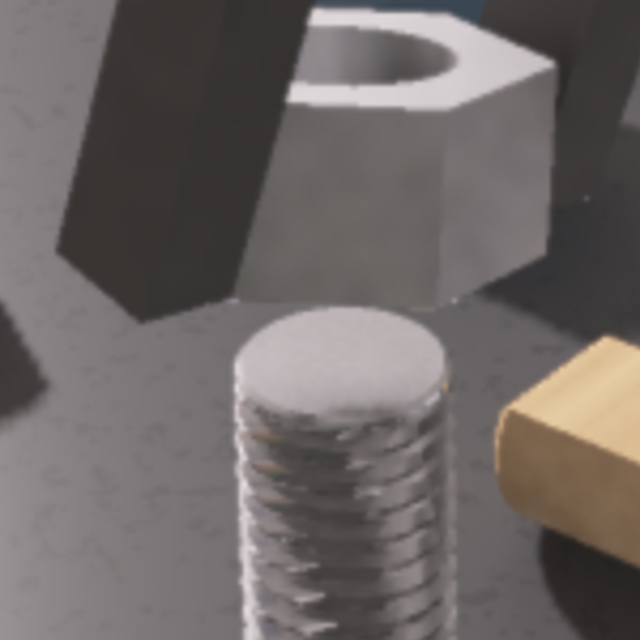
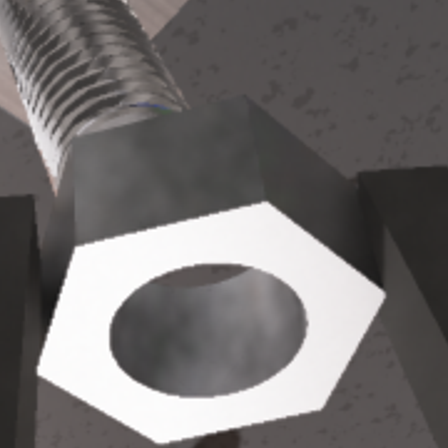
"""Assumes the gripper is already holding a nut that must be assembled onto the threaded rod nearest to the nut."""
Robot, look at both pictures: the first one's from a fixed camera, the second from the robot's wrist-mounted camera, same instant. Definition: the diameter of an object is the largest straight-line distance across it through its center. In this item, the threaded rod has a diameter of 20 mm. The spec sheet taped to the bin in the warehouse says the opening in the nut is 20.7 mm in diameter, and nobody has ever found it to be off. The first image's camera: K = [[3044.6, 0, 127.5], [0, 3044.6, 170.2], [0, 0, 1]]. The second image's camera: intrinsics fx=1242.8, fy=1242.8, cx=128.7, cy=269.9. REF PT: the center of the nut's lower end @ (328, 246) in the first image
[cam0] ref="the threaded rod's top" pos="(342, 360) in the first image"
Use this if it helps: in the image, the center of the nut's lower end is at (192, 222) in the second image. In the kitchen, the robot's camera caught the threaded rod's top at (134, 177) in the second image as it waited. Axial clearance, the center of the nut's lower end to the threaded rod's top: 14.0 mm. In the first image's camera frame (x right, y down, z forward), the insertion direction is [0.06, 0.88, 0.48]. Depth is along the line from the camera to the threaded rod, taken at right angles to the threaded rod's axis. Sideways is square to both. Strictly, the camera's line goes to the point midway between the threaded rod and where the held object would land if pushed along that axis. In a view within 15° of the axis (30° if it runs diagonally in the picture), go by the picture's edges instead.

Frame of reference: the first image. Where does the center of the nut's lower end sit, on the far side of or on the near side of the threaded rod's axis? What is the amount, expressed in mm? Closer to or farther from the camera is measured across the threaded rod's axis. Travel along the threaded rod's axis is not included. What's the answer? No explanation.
3.8 mm to the near side

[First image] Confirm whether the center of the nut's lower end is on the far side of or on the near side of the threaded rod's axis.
Near side

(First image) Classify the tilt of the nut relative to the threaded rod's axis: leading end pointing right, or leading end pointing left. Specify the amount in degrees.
4 degrees left

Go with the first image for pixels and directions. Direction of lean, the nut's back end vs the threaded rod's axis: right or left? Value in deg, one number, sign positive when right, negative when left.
+4

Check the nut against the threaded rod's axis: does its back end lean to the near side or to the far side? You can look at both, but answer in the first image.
Far side

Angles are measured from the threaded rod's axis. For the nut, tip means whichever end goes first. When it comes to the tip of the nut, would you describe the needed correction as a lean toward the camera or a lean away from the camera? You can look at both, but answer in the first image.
Away
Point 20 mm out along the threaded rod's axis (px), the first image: (336, 163)
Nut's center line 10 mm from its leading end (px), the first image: (333, 134)
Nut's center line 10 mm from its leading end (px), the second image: (201, 286)
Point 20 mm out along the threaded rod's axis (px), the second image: (179, 275)
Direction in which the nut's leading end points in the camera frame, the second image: [-0.05, -0.70, 0.71]
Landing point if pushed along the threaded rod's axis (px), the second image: (160, 157)
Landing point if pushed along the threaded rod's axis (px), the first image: (333, 384)

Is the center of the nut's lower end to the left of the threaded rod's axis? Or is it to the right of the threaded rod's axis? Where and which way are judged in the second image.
Right

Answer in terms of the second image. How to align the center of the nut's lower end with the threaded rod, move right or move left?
Left
